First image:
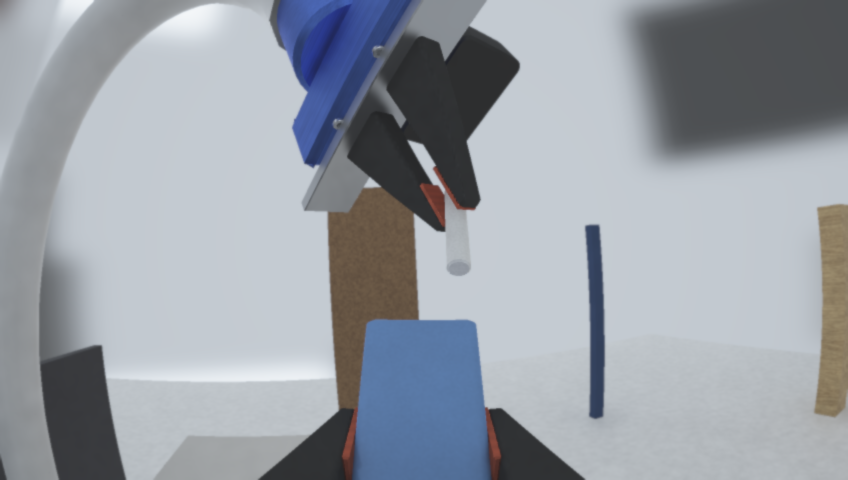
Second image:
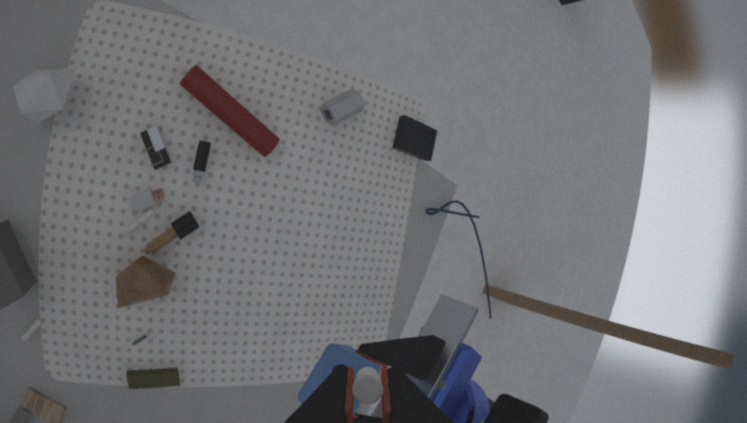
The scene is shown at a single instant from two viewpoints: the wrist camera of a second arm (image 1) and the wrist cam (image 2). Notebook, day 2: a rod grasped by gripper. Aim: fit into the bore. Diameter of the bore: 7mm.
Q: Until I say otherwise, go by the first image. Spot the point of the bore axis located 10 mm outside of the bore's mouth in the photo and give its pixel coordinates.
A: (438, 314)
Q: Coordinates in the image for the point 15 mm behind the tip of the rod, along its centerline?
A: (456, 231)
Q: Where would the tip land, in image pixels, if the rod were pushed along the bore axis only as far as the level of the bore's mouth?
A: (463, 323)
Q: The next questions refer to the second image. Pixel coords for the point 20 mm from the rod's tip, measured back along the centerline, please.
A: (367, 383)
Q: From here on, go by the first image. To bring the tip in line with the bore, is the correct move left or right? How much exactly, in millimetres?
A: 6 mm left
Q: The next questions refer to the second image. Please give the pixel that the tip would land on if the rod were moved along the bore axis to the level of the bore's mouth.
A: (370, 373)
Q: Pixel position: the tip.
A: (367, 377)
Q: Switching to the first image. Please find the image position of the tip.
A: (458, 269)
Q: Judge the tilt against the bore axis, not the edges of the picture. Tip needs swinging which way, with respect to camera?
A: Toward the camera.
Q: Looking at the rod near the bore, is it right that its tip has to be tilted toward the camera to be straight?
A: Yes
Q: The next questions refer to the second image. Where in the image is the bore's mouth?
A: (341, 373)
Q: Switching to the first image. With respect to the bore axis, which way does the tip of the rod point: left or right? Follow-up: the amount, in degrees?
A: 2° left
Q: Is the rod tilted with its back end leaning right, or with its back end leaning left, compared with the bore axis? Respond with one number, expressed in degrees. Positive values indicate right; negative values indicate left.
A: 2
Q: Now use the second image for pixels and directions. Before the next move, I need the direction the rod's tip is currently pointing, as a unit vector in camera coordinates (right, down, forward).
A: [-0.02, 0.36, 0.93]
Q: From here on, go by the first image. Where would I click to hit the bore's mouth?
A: (439, 345)
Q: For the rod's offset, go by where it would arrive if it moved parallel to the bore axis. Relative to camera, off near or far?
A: Near
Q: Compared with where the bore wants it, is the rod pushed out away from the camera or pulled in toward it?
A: Pulled in
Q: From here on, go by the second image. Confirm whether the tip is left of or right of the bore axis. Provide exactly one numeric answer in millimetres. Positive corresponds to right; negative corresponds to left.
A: 10
